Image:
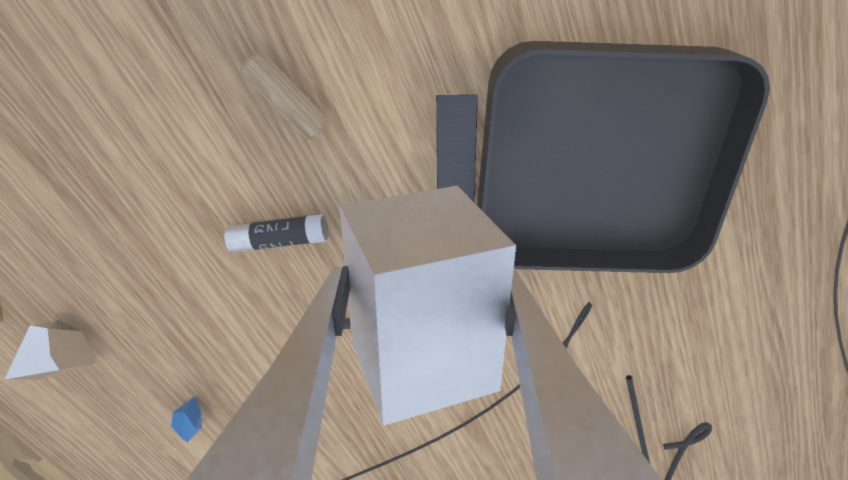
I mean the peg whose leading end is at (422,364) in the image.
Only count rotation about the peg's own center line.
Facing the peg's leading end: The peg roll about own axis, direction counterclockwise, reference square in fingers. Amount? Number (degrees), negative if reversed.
-20
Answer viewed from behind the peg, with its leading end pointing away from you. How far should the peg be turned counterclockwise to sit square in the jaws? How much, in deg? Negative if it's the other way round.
-20
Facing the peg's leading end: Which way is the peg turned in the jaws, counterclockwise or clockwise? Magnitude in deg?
Clockwise, 20 degrees
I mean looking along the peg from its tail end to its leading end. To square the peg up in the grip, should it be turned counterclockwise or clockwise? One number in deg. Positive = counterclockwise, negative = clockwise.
-20
